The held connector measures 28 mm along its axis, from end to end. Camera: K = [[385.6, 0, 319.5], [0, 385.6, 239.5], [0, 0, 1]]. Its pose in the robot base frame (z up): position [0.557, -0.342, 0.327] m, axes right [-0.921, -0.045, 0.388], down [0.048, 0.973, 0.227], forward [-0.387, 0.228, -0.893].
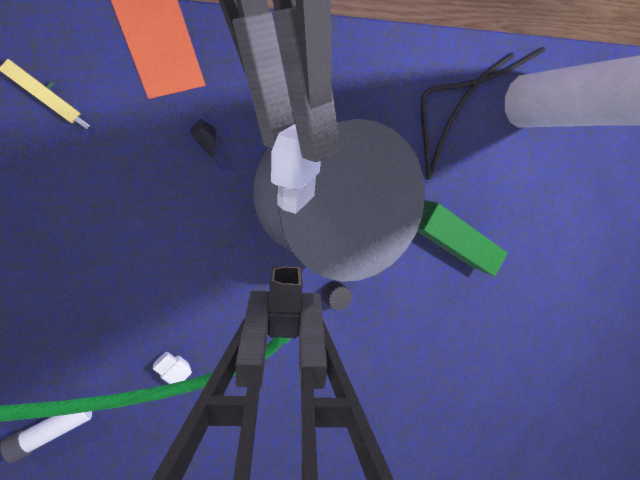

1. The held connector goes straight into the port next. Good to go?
No. Tilt the held connector's back end 17° away from the viewer, pivoting on its leading end. Twist it 26° anticlockwise, as seen from its back end. Move the held connector 2 mm to the left and 1 mm toward the viewer. Then slide it straight in.
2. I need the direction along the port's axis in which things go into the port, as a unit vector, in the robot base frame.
[0.00, 1.00, -0.07]
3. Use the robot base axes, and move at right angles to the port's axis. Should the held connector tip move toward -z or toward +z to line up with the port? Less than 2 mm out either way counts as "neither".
neither
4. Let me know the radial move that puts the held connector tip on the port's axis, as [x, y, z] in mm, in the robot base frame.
[2.0, 0.0, 0.6]
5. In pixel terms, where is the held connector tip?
(294, 202)
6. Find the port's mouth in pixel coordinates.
(286, 275)
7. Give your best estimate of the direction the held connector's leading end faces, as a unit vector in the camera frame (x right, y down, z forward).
[-0.08, 0.82, 0.56]
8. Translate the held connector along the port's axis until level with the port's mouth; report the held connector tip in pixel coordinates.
(290, 274)
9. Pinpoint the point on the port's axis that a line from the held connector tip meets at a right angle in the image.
(290, 202)
